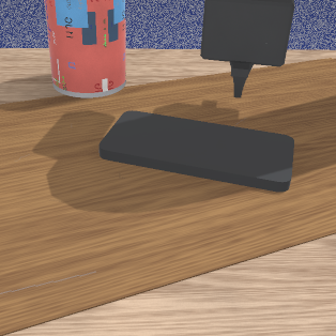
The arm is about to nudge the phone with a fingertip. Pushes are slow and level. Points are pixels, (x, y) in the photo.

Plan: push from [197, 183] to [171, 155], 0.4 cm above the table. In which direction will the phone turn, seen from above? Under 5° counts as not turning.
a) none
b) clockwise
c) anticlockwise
b
